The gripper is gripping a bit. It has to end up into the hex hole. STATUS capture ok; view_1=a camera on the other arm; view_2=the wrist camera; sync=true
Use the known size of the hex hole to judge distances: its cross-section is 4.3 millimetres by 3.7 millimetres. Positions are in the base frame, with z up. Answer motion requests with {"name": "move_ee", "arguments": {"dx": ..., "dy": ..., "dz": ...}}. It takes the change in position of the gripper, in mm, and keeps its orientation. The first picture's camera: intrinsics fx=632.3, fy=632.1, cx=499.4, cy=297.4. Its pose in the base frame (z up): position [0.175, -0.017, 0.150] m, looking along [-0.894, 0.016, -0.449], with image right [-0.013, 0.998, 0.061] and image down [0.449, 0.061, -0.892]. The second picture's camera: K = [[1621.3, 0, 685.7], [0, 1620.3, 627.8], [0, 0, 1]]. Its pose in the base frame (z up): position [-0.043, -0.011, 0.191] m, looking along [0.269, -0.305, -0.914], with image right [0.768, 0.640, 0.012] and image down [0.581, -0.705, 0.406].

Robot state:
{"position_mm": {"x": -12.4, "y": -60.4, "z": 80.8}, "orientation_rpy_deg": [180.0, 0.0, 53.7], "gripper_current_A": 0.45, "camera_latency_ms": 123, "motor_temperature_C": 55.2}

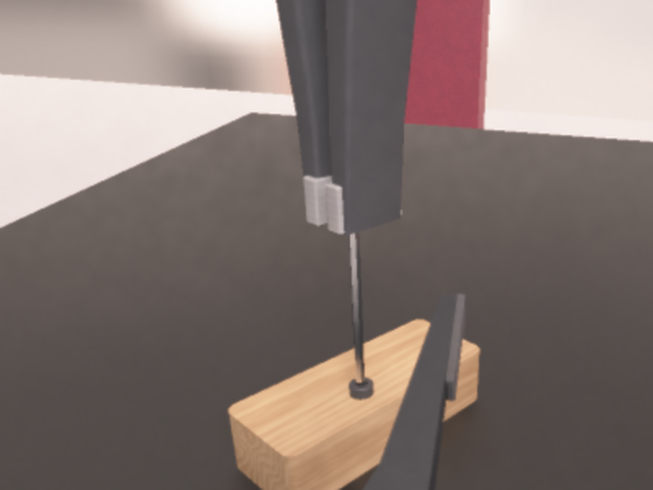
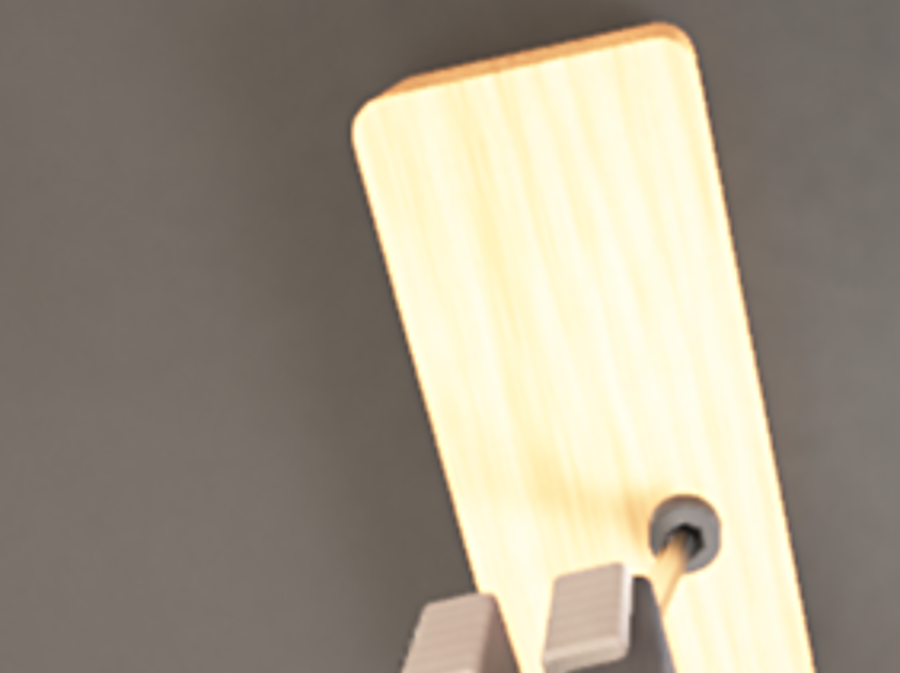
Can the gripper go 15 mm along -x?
{"name": "move_ee", "arguments": {"dx": -15.0, "dy": 0.0, "dz": 0.0}}
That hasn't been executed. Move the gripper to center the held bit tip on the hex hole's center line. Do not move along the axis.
{"name": "move_ee", "arguments": {"dx": 0.4, "dy": 0.4, "dz": 0.0}}
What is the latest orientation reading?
[180.0, 0.0, 53.7]
